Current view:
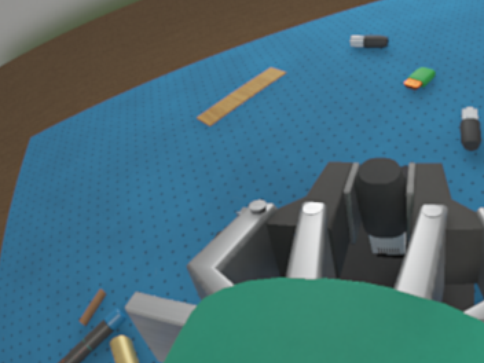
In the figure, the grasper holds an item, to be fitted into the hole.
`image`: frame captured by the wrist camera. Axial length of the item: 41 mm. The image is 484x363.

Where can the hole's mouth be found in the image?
[393, 250]

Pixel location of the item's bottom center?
[389, 245]

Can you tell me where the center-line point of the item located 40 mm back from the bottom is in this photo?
[379, 173]

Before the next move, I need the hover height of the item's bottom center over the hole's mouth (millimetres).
6 mm

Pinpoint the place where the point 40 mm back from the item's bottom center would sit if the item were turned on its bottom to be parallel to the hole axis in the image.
[376, 166]

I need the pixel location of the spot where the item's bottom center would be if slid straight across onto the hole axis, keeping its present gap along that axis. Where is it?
[392, 242]

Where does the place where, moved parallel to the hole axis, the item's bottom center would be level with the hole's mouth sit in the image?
[391, 254]

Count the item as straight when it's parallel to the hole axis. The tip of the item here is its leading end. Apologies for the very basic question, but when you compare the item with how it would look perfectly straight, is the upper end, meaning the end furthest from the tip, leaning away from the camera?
No

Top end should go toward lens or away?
away

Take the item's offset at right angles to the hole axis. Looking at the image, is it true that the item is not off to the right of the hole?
Yes

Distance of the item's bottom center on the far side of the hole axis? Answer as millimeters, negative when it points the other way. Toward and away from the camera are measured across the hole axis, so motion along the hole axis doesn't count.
-2

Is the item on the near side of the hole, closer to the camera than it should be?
Yes
